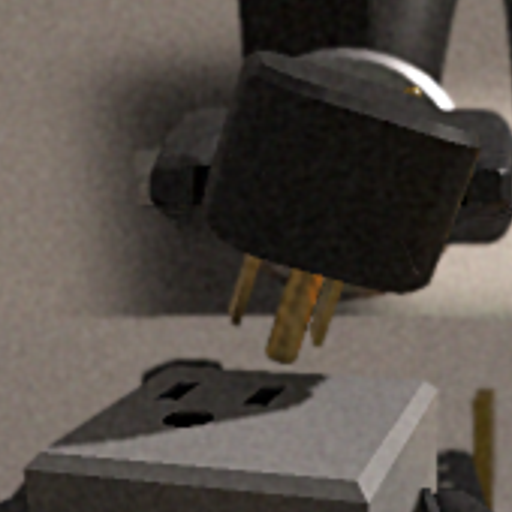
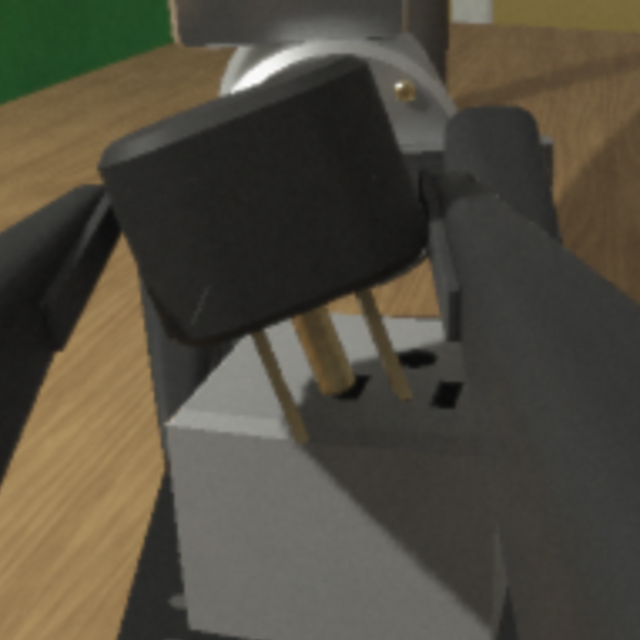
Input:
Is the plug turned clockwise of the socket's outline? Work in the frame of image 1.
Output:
No.

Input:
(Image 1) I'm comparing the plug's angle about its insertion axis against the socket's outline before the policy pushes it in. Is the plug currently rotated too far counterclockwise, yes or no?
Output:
Yes.

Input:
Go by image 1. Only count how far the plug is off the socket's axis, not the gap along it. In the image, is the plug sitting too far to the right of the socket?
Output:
Yes

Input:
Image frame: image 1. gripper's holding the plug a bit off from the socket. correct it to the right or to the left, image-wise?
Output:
to the left

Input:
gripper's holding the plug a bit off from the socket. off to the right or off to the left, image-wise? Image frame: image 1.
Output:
to the right

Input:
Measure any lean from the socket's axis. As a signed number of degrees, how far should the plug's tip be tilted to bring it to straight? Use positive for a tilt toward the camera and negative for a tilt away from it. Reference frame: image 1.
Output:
+8°

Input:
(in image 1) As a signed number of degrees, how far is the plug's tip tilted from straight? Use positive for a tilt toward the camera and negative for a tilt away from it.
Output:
-8°

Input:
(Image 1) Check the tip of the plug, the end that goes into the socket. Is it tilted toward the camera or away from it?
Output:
Away from it

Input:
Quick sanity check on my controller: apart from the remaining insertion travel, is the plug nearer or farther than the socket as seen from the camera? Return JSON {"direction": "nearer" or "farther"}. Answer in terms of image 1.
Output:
{"direction": "farther"}

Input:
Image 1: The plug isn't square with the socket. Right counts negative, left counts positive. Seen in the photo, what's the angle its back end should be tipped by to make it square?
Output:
19°

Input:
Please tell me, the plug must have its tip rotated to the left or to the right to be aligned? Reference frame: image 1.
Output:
To the right.

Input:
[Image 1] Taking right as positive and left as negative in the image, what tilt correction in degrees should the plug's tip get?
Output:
19°
